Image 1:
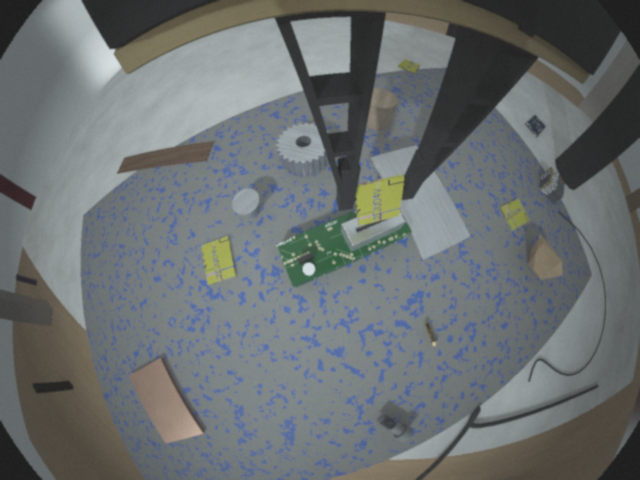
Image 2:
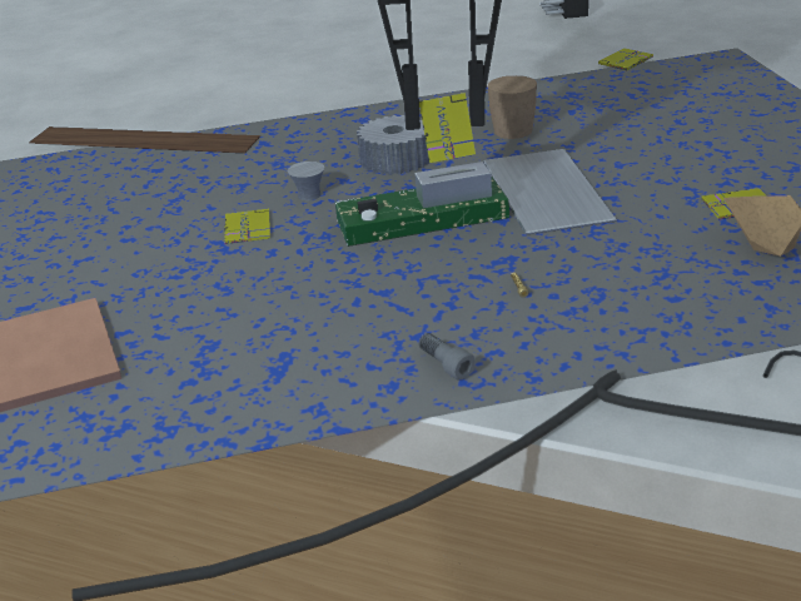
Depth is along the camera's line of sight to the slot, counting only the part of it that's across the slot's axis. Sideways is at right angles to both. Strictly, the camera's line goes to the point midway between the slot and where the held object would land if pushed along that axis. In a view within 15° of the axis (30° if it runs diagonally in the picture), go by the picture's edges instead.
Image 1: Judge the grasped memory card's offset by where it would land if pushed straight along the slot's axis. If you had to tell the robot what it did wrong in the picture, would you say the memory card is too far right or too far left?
I'd say it's too far right.
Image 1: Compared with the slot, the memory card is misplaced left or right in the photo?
Right
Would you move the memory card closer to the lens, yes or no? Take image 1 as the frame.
No
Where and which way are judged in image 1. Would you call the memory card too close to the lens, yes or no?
Yes
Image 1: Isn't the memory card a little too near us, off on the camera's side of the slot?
Yes
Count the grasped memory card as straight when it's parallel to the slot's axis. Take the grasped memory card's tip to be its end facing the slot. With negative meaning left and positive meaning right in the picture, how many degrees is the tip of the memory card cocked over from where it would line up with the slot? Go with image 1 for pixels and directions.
13°
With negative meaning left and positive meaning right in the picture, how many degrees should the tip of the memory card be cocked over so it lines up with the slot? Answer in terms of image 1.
-13°
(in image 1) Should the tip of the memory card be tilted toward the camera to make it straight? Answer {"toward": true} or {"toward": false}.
{"toward": false}
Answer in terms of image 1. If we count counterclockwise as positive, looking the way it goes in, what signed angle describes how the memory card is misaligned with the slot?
-13°
